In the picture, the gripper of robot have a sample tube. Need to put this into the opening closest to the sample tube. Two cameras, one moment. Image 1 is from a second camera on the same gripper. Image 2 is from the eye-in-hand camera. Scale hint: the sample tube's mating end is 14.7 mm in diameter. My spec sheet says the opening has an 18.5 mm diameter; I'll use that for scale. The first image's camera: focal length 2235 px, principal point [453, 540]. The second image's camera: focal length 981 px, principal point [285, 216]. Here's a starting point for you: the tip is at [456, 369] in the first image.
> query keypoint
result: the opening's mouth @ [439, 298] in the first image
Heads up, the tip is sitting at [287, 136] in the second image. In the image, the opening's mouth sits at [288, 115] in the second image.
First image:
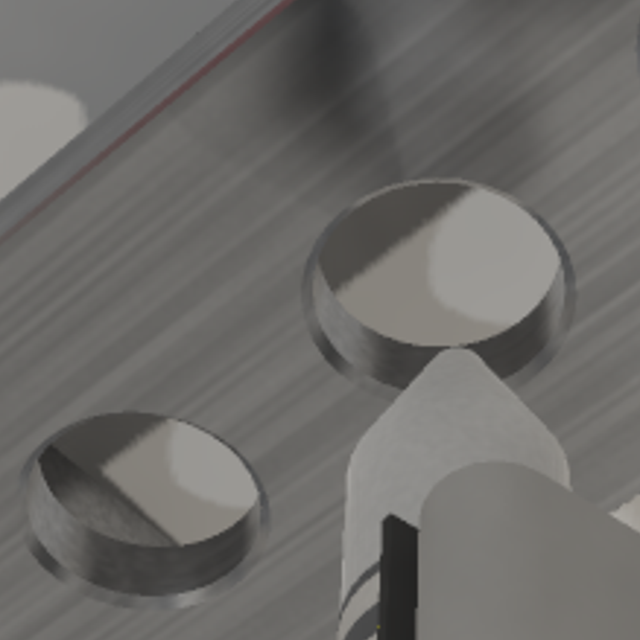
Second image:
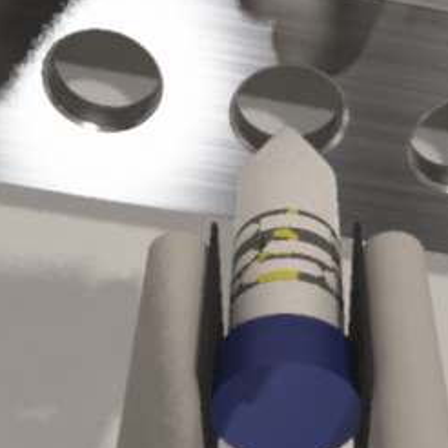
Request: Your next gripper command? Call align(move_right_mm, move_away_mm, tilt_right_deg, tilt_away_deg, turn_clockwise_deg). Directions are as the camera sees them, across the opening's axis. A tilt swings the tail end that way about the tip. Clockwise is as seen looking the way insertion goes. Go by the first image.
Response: align(-1.3, -0.6, 0, 0, 0)
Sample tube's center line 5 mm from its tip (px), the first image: [457, 410]
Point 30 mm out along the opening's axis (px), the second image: [288, 231]
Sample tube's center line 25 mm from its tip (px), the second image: [286, 238]
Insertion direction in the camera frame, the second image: [0.00, -0.63, 0.77]
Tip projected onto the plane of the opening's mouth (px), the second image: [287, 108]
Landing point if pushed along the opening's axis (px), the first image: [456, 305]
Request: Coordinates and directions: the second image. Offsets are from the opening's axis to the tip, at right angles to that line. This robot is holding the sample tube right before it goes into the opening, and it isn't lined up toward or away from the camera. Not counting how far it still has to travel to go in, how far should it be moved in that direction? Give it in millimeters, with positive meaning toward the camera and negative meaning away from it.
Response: -1.4 mm
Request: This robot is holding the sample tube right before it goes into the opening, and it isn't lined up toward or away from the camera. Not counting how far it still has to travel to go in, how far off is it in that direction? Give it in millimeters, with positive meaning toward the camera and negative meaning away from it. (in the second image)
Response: +1.4 mm
